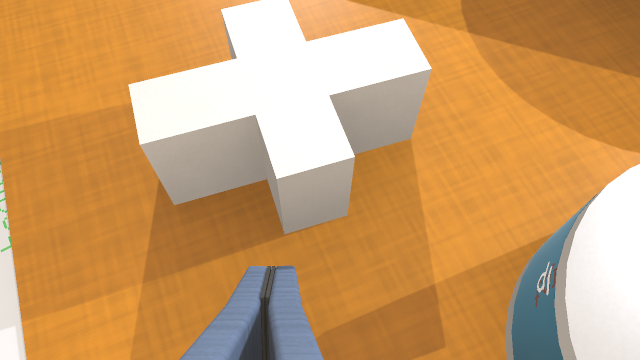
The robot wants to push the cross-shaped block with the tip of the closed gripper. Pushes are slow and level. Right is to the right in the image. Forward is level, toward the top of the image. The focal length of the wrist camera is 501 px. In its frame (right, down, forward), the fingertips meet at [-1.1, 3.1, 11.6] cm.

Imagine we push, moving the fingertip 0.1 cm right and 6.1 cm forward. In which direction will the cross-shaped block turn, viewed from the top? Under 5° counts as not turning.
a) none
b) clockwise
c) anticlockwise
a

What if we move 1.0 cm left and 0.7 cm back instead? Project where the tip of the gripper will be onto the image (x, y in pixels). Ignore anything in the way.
[228, 344]

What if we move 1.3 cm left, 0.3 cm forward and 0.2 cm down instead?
[219, 304]

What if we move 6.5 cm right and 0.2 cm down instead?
[547, 315]
